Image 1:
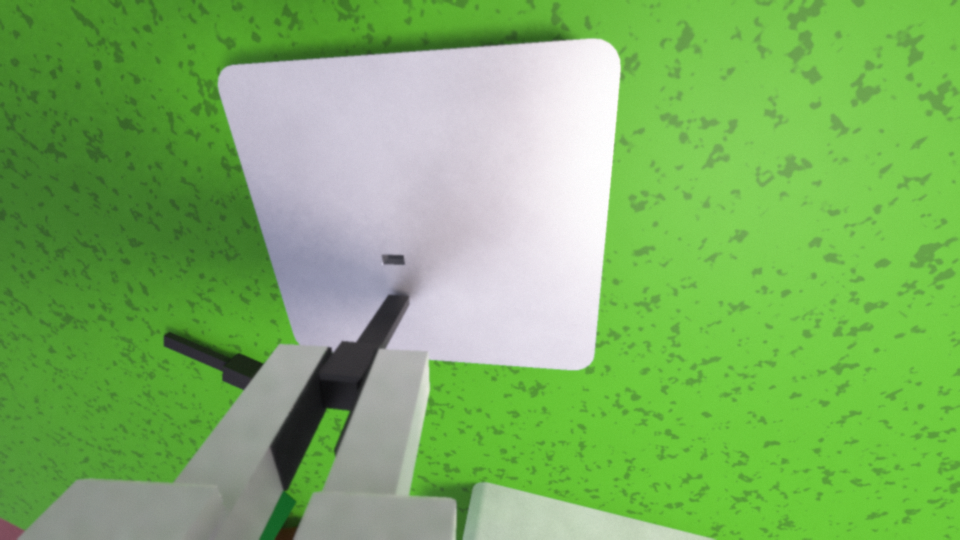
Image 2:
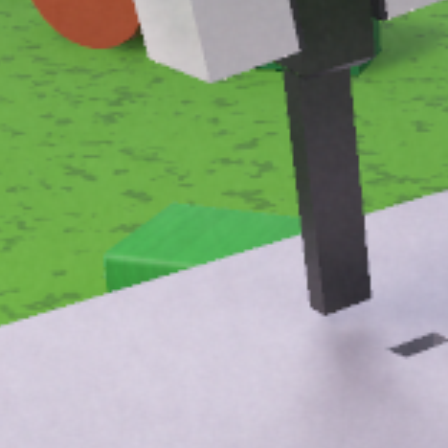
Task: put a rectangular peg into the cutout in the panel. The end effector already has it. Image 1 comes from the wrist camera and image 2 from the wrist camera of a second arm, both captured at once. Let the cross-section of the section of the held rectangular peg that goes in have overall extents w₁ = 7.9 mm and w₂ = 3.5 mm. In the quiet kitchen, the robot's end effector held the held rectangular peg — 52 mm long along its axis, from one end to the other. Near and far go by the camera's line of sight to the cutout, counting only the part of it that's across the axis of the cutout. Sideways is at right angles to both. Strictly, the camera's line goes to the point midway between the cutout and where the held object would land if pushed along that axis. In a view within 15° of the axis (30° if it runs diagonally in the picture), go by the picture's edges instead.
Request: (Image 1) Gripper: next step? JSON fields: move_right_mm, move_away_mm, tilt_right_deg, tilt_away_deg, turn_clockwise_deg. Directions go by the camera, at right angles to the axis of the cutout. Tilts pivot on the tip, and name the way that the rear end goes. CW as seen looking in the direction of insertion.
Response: {"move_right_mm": -10.3, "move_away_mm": -11.1, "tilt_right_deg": -1, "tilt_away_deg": 5, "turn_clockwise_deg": -5}
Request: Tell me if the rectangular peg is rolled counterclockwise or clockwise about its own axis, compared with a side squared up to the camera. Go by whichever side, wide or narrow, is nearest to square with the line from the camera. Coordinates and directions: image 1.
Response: Counterclockwise
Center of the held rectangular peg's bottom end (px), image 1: (399, 299)
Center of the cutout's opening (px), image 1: (393, 259)
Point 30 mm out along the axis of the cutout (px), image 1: (354, 303)
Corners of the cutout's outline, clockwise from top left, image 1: (381, 254), (403, 255), (404, 265), (382, 264)
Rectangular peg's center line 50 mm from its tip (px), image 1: (342, 391)
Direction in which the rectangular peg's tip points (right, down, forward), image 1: [0.10, -0.38, 0.92]
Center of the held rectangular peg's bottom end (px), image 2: (341, 302)
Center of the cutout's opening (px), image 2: (419, 344)
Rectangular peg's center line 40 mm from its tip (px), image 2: (311, 26)
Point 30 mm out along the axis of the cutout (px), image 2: (407, 131)
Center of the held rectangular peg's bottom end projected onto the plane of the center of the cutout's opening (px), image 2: (342, 314)
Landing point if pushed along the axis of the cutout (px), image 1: (400, 297)
